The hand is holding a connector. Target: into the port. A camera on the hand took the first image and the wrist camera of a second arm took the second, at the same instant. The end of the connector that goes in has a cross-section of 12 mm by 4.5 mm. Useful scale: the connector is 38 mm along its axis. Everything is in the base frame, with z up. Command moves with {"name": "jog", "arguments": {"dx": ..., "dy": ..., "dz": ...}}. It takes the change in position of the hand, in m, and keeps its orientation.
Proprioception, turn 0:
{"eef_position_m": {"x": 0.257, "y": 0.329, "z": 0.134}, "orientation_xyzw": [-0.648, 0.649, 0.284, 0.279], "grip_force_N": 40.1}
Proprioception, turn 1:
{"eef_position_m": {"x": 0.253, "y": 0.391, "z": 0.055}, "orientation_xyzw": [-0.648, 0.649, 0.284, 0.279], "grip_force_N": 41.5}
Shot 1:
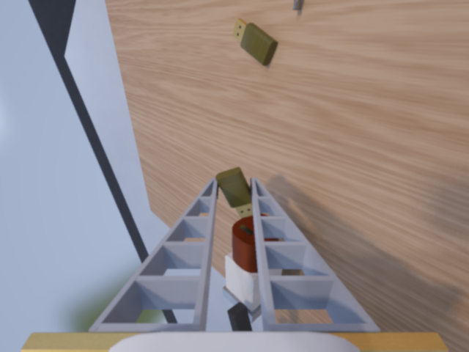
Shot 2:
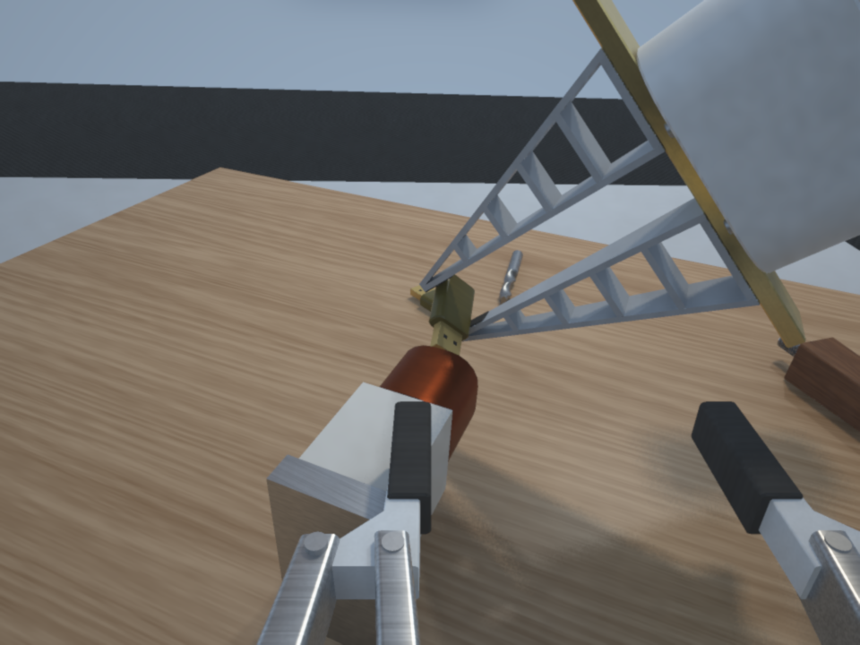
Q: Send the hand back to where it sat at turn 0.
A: {"name": "jog", "arguments": {"dx": 0.004, "dy": -0.062, "dz": 0.079}}

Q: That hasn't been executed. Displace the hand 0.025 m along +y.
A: {"name": "jog", "arguments": {"dx": 0.000, "dy": 0.025, "dz": 0.000}}
